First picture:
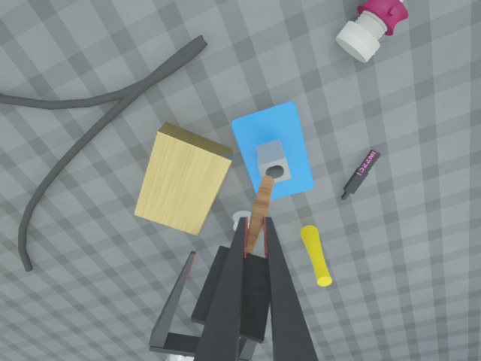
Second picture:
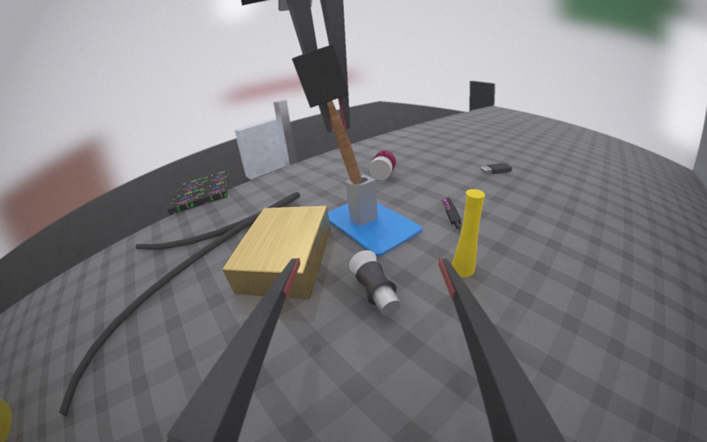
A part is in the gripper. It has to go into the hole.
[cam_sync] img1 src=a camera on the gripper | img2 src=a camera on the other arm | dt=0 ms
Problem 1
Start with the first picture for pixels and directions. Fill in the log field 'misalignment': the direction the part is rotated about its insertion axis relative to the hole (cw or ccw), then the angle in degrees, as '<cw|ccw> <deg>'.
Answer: cw 26.7

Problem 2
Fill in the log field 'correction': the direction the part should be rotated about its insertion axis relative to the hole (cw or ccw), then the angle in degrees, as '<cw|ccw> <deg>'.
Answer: ccw 26.7

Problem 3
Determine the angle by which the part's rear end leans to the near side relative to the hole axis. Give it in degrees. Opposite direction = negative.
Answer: -1.1

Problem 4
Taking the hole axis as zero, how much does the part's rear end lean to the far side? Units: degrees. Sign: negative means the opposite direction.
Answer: 1.1

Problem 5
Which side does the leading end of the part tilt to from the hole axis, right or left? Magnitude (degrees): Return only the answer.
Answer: right, 13.2 deg

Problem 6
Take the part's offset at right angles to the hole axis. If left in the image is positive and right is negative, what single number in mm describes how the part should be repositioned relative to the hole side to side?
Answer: -5.3 mm

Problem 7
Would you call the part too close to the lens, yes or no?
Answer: No

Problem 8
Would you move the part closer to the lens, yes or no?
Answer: Yes
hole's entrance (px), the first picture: (274, 172)
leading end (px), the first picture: (268, 178)
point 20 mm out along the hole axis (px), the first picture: (277, 186)
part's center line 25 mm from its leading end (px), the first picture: (263, 197)
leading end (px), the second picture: (357, 182)
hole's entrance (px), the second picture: (360, 180)
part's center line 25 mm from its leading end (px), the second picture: (348, 157)
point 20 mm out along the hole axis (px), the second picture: (358, 159)
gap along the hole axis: 0.8 mm
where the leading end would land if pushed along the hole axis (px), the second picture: (357, 183)
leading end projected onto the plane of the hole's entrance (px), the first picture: (268, 177)
